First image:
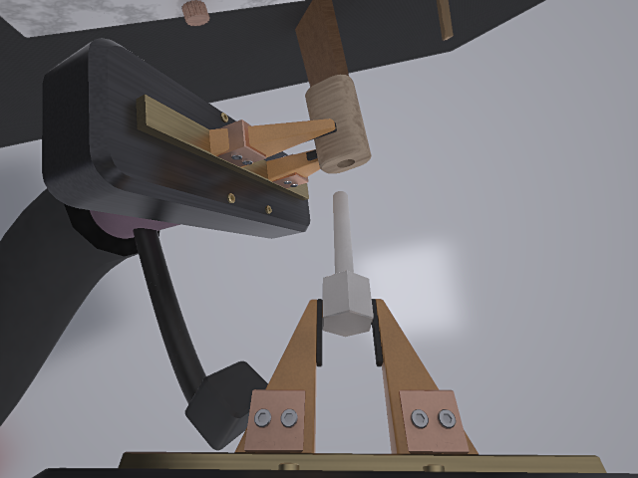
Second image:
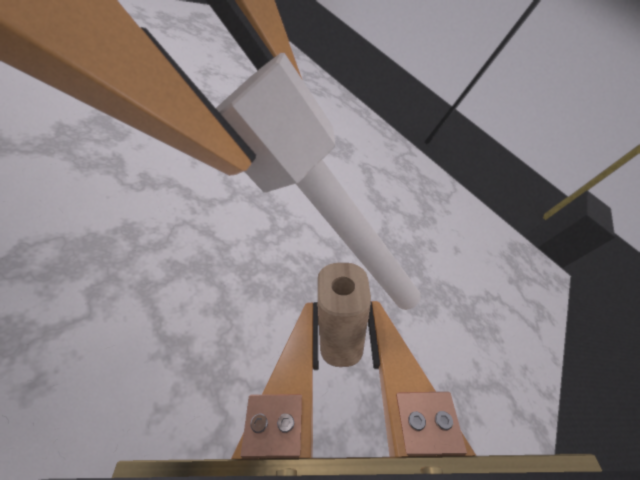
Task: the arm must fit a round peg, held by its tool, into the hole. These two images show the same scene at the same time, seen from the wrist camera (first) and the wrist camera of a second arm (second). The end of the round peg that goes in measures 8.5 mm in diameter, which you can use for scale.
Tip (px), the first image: (340, 196)
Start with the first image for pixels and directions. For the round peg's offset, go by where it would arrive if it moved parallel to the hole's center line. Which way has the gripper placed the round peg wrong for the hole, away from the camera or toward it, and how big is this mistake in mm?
Away from the camera, 22.9 mm.
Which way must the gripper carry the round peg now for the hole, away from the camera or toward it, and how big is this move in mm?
Toward the camera, 22.9 mm.
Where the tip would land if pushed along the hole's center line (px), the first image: (337, 182)
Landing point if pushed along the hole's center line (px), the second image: (403, 313)
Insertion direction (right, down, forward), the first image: [-0.19, -0.97, 0.18]
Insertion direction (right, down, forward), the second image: [0.03, 0.73, 0.69]
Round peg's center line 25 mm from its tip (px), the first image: (342, 229)
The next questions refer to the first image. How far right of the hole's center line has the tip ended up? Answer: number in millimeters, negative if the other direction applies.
-6.5
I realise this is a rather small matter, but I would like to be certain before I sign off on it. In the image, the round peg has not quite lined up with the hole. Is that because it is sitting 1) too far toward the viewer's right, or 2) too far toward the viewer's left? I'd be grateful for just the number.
2
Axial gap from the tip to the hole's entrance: 8.9 mm
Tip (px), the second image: (408, 298)
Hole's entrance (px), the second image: (343, 285)
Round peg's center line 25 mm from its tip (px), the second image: (370, 250)
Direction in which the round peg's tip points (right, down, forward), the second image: [0.57, 0.64, 0.52]
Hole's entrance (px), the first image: (345, 163)
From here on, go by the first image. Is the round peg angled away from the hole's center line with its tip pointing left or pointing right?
Right
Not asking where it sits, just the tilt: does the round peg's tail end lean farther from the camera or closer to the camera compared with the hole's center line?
Closer
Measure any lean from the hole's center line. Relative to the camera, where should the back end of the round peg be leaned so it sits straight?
Away from the camera
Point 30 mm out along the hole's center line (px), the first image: (358, 222)
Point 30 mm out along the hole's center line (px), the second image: (345, 225)
